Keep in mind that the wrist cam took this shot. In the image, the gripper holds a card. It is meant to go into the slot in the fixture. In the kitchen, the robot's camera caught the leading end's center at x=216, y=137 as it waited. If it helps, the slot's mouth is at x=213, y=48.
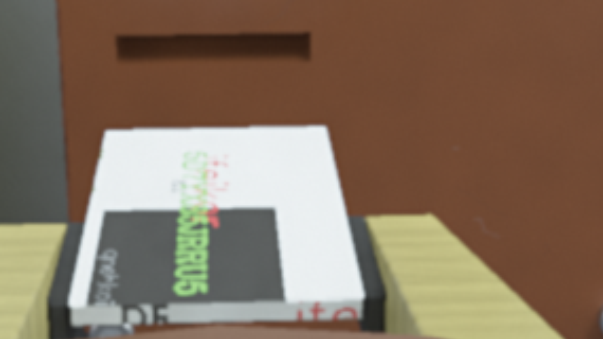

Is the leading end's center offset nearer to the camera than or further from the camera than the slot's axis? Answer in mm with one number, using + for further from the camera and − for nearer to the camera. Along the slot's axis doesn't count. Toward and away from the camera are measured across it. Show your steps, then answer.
Leading end at x=216, y=137, slot at x=213, y=48
Gap along the axis ≈ 26.7 mm
Pushed straight in, it lands at x=214, y=47
Its miss has a component of 0.9 px nearer to the camera
Scale that way ≈ 6.95 px/mm
Offset = 0.9 / 6.95 = 0.1 mm
Answer: -0.1

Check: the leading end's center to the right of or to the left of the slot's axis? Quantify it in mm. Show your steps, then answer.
Leading end at x=216, y=137, slot at x=213, y=48
Gap along the axis ≈ 26.7 mm
Pushed straight in, it lands at x=214, y=47
Its miss has a component of 1.1 px to the right
Scale that way ≈ 7.45 px/mm
Offset = 1.1 / 7.45 = 0.1 mm
Answer: Right, 0.1 mm

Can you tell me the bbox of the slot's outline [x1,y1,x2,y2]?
[115, 32, 311, 65]

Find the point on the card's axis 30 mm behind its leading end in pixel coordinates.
x=217, y=297

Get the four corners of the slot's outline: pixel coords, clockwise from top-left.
x=115, y=35, x=311, y=32, x=310, y=61, x=116, y=65

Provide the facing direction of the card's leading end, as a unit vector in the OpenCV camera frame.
[-0.04, -0.29, 0.96]

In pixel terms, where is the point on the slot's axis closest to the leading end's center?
x=215, y=138
